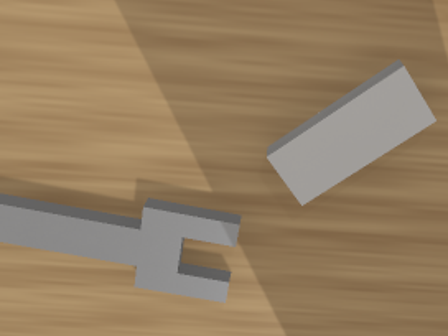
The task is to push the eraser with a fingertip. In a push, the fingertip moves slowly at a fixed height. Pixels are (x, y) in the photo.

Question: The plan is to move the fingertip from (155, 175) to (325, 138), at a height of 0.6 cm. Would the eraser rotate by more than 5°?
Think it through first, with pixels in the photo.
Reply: In the photo, it goes mostly right.
The center of mass is at (349, 134).
The push's line passes through the center of mass.
Pushing right, through the center of mass, slides it with almost no turn.
Answer: No
